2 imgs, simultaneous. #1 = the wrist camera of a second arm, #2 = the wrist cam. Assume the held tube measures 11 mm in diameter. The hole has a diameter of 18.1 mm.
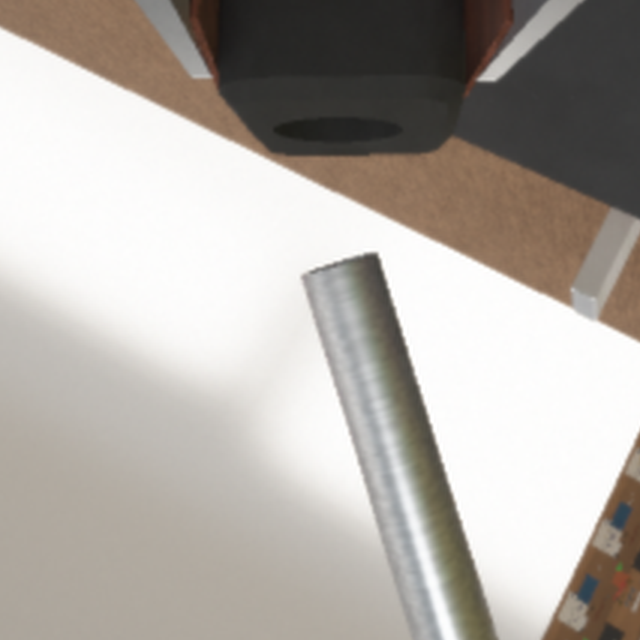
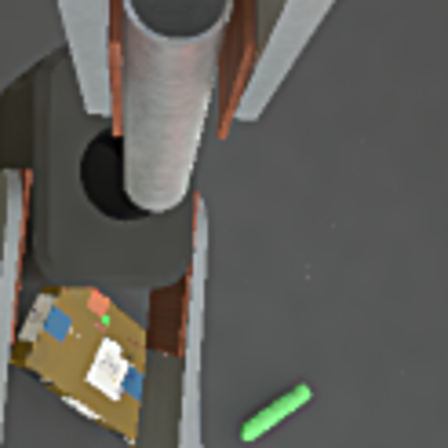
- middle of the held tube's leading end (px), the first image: (339, 262)
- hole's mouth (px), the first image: (338, 130)
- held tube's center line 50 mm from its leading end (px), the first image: (450, 624)
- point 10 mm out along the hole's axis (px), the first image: (339, 201)
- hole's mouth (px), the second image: (126, 172)
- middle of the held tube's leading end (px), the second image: (156, 179)
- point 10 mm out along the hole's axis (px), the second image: (142, 168)
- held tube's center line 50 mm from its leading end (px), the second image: (165, 97)
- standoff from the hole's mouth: 18.5 mm
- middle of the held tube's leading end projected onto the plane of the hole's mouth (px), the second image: (126, 186)
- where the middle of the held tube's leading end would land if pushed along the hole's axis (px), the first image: (338, 127)
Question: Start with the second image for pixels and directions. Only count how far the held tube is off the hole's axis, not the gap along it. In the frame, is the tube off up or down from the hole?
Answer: down
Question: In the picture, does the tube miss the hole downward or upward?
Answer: It misses downward in the picture.
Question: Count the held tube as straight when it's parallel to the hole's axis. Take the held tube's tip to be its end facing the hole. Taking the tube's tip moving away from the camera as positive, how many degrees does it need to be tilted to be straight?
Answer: -14°
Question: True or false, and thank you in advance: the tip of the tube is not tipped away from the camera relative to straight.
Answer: False
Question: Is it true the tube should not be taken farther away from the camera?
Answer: No
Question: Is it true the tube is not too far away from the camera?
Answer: Yes
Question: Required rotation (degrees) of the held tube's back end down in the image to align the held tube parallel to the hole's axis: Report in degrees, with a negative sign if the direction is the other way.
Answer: +12
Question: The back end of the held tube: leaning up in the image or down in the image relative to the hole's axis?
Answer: up
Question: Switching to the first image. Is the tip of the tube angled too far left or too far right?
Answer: Too far left
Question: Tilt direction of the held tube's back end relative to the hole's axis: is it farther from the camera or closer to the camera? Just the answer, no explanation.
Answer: farther
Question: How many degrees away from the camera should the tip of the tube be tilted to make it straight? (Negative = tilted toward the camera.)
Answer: 7°
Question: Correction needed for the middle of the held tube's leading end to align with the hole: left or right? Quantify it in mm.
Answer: 0.0 mm
